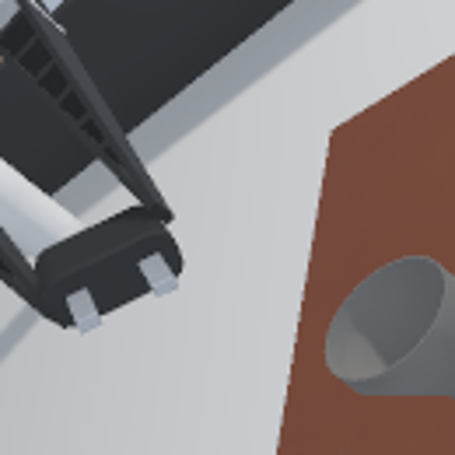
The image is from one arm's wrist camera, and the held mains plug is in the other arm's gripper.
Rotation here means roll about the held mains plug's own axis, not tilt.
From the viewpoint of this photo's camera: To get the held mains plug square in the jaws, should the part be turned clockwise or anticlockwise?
anticlockwise
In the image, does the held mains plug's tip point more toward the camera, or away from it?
toward
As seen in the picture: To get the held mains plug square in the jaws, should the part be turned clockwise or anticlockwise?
anticlockwise
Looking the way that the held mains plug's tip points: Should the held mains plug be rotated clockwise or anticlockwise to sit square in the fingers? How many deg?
clockwise, 22°
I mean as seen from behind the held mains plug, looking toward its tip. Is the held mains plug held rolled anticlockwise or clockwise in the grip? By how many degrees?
anticlockwise, 22°
